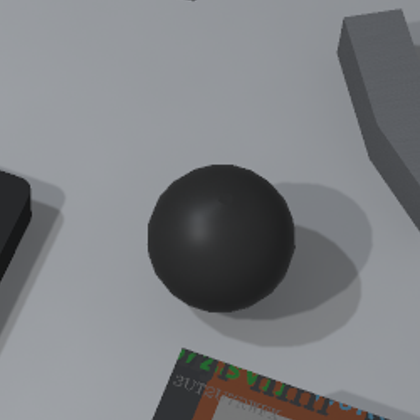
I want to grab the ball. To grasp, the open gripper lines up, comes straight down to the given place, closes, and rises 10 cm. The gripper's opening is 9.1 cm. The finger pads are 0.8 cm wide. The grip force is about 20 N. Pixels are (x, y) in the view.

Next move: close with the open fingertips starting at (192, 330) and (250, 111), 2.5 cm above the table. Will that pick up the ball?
Yes
